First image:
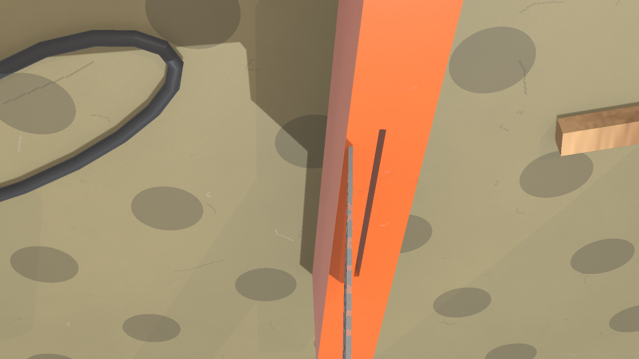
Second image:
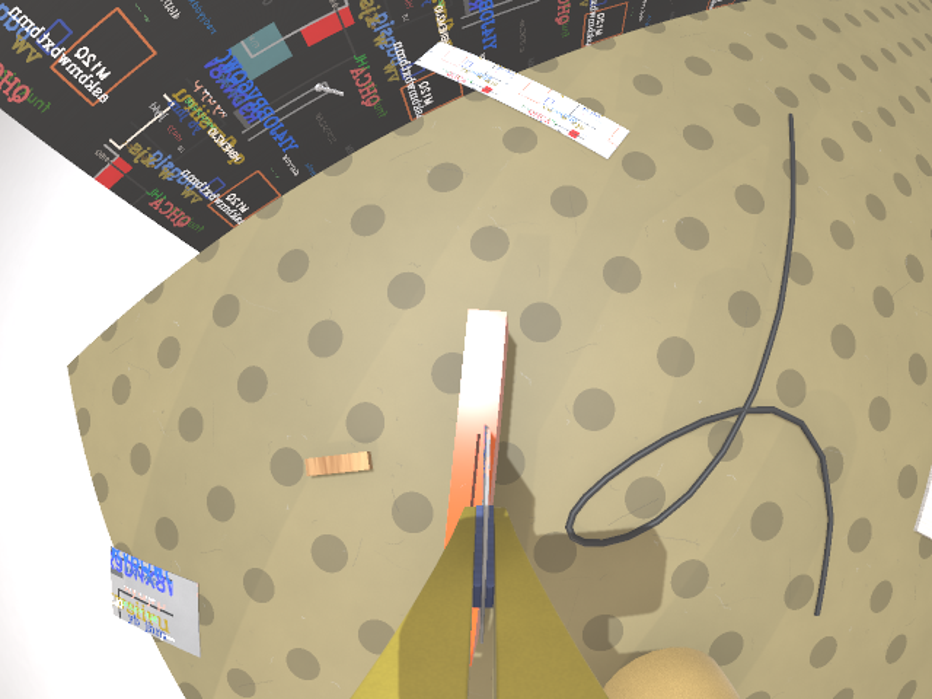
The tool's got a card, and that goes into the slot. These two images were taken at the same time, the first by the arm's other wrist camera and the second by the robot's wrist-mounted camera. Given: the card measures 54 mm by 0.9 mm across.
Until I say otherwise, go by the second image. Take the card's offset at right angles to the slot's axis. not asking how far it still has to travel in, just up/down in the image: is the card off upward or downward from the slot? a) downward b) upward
b

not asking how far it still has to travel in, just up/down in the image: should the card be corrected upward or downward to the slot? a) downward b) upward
a

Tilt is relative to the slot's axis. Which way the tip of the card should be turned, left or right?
It should be turned to the right.

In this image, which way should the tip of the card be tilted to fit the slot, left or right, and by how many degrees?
Right, 5 degrees

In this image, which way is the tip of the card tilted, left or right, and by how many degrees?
Left, 5 degrees

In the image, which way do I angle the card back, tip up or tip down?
Tip down

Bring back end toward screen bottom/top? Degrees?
Toward screen top, 4°

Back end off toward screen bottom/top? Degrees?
Toward screen bottom, 4°

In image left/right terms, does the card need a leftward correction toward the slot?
Yes

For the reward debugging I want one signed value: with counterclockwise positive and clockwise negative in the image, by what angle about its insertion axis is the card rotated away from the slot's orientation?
4°

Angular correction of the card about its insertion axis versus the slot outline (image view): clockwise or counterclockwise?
clockwise
